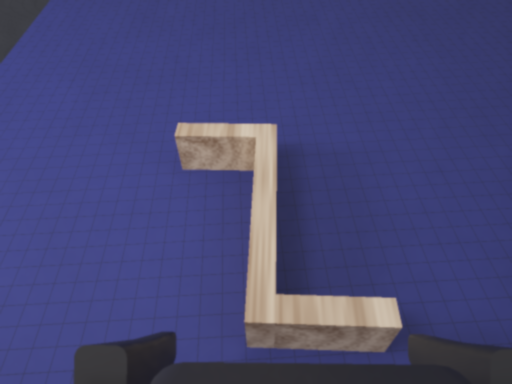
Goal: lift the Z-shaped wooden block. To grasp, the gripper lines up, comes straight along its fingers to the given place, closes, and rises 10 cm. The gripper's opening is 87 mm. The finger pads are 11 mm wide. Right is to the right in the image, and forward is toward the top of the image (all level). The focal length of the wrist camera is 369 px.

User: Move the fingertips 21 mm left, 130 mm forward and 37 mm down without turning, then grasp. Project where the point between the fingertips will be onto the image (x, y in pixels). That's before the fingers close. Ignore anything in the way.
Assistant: (246, 171)

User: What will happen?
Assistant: It's held firmly, and lifts cleanly.

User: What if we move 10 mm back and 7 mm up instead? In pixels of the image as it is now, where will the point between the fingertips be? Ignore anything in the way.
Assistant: (294, 370)

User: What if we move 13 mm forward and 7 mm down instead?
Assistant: (288, 320)

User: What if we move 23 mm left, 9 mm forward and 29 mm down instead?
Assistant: (234, 347)

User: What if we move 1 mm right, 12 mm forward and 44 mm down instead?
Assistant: (287, 353)

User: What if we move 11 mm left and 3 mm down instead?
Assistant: (261, 349)

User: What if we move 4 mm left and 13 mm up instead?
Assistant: (282, 333)

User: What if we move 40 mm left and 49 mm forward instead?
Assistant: (199, 238)

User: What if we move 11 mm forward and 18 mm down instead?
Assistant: (287, 335)
